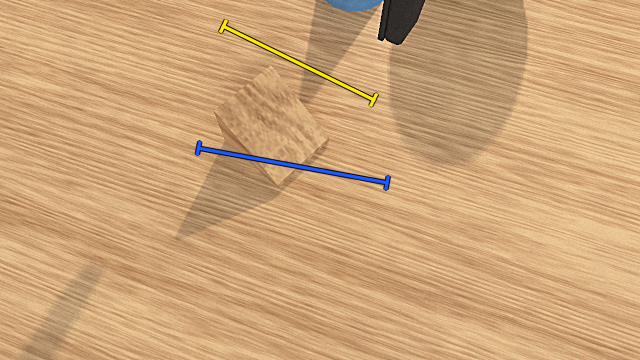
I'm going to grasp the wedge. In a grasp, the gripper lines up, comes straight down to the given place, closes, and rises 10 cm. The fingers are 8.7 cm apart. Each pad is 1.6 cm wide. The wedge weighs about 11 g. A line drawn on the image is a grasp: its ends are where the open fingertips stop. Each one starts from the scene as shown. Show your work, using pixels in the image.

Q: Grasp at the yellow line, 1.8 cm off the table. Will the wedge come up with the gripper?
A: Open fingertips: (223, 26) and (373, 99)
Way in: clear.
Between the pads: nothing. They close 0.5 cm to the side of it.
Answer: No

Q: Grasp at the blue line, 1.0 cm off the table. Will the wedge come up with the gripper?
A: Open fingertips: (198, 148) and (387, 182)
Way in: clear.
The fingers overlap it by 1.2 cm from their tips.
They meet a corner or a slope.
That's too steep for friction to hold.
Answer: No
